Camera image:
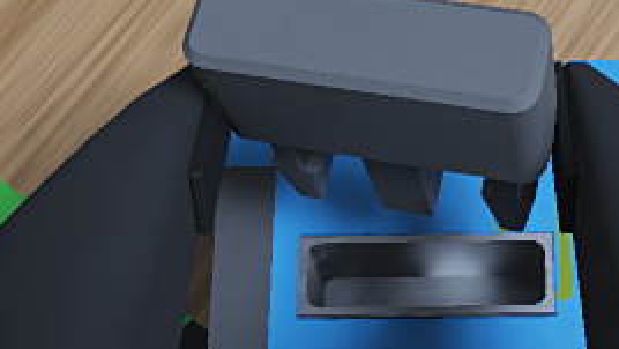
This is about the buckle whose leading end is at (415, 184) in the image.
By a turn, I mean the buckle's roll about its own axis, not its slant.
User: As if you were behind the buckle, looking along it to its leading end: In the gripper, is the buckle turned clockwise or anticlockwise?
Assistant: clockwise
